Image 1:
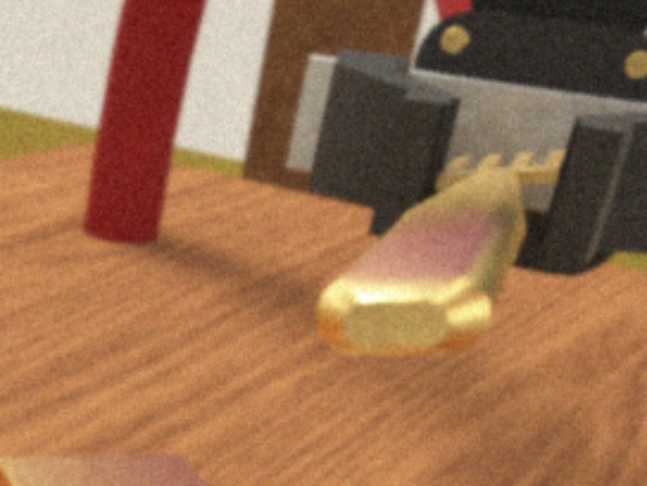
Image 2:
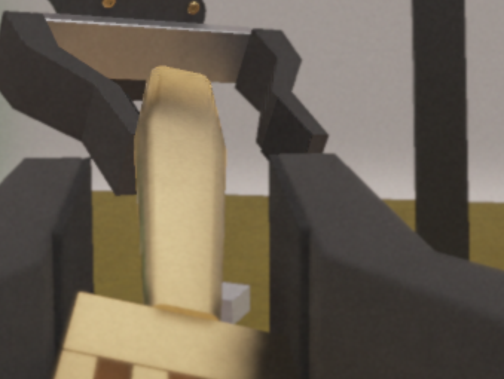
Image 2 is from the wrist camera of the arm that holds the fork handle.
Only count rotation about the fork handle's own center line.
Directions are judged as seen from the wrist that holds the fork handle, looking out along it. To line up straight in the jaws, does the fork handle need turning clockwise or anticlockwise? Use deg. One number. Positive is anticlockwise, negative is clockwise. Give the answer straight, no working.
13
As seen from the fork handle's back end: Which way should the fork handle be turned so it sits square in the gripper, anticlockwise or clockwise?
anticlockwise
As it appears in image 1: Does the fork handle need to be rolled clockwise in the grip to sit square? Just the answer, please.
yes
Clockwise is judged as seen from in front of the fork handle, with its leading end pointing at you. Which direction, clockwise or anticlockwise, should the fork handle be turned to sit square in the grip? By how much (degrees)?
clockwise, 13°
